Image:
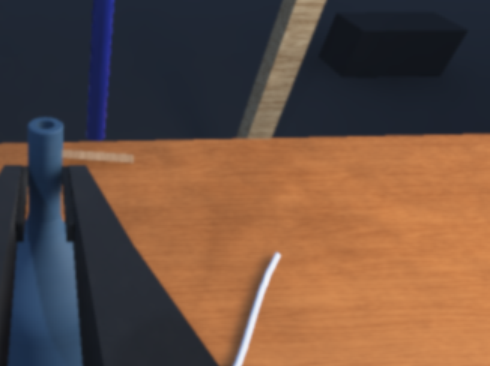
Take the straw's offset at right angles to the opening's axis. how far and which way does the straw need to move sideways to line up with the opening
12.7 mm left
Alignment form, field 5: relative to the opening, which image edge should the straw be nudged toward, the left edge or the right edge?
Left edge
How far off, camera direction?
21.0 mm too close to the camera.
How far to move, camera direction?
21.0 mm away from the camera.
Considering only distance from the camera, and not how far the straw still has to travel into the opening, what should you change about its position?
Move it farther from the camera
